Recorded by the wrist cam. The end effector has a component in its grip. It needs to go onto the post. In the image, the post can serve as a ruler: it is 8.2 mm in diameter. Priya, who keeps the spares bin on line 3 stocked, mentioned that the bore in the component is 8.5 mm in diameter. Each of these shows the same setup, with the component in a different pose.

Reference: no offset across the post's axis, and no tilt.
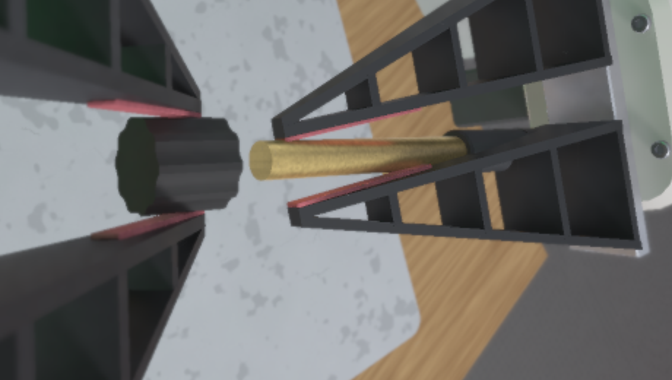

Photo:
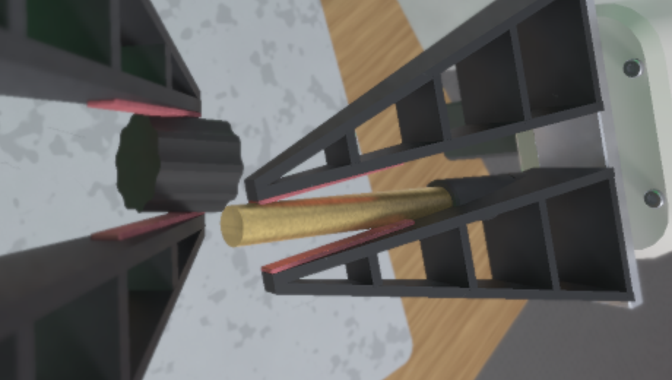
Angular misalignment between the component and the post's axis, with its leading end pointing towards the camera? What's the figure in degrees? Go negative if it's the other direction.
-1.1
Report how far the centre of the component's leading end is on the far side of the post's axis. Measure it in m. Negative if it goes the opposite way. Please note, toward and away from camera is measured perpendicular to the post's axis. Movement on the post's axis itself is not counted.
0.0004
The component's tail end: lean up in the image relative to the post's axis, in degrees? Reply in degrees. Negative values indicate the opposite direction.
4.2
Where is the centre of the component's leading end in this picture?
[216, 165]
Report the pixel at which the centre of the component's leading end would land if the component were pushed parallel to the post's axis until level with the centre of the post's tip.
[225, 165]
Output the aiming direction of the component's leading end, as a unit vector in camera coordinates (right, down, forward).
[0.80, 0.06, 0.60]
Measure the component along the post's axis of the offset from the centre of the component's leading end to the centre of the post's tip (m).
0.0021 m

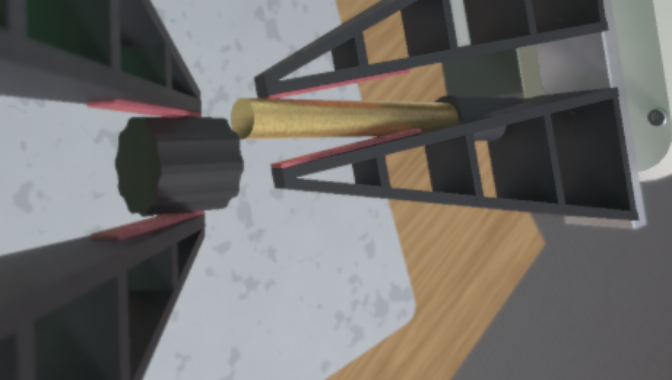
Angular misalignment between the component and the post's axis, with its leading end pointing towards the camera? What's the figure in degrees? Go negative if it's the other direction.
-1.3
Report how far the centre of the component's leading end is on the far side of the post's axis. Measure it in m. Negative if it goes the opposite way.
0.0019
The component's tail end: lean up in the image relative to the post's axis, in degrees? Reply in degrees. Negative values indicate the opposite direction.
-0.2
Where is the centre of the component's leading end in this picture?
[216, 162]
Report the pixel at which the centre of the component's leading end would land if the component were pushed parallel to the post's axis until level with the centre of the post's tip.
[237, 161]
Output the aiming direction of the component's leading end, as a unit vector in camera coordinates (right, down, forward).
[0.79, -0.01, 0.61]
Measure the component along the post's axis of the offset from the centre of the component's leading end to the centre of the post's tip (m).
0.0049 m
